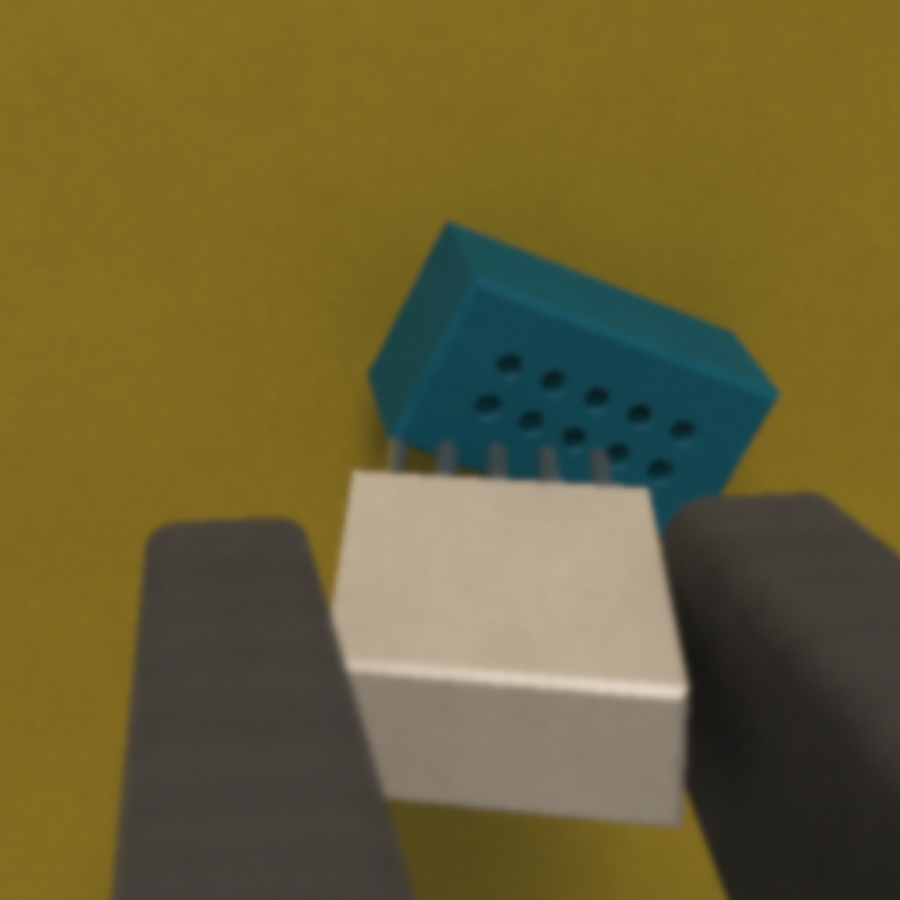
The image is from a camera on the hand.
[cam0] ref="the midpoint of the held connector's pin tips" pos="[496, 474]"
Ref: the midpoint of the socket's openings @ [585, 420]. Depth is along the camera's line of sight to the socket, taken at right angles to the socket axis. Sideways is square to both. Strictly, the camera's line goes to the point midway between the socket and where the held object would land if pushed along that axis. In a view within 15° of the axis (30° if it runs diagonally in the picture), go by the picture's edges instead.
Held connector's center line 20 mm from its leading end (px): [500, 692]
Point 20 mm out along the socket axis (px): [719, 663]
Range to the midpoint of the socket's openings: 9.7 cm
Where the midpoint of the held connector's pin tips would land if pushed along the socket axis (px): [489, 459]
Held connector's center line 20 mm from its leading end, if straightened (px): [607, 734]

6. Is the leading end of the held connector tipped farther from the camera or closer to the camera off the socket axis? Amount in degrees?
Farther, 10°

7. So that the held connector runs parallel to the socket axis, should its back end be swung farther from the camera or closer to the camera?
Farther

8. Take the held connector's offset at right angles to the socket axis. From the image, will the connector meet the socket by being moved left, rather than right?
No

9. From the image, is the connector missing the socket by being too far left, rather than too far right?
Yes

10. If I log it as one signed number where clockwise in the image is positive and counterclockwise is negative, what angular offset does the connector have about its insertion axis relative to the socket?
-25°

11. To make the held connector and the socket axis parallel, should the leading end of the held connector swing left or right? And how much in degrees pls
Left, 9°
